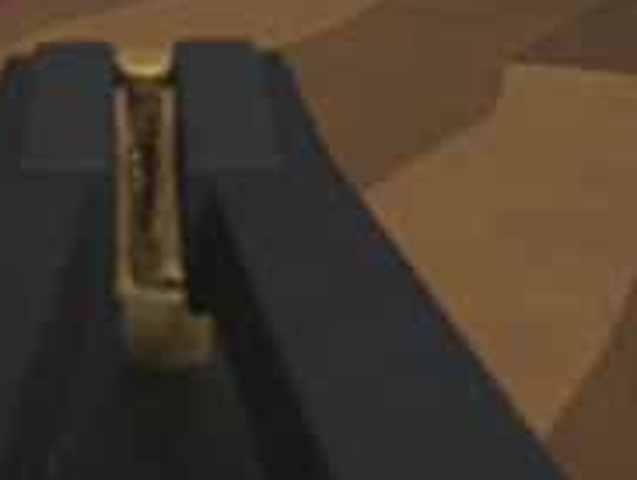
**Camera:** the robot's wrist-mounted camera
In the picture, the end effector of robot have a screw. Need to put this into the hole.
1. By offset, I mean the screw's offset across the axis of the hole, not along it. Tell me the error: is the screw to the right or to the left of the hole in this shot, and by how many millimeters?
To the left, 2.5 millimeters
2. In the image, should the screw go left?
No
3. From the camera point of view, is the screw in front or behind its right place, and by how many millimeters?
In front, 15.1 mm
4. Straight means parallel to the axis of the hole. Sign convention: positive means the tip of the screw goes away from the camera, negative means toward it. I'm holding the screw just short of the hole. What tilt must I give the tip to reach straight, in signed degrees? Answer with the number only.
-5
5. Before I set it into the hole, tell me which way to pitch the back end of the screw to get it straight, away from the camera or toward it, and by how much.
Away from the camera by 5°
